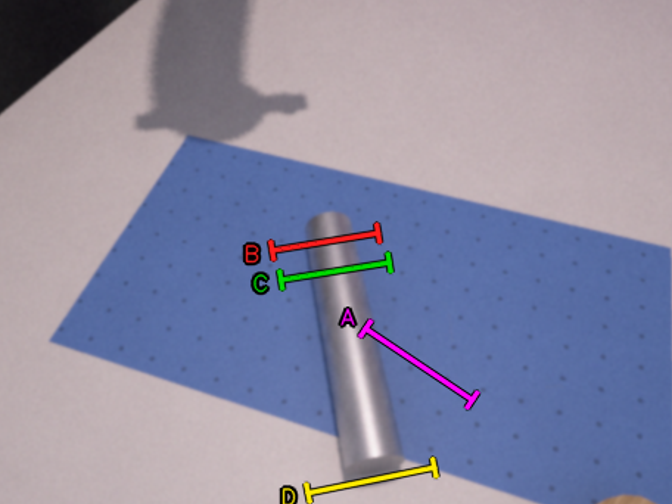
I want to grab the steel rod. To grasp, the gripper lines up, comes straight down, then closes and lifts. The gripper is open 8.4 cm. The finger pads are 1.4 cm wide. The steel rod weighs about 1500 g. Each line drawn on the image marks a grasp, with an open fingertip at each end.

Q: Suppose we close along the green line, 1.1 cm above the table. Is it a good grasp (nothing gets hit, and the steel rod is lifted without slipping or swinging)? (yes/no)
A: no
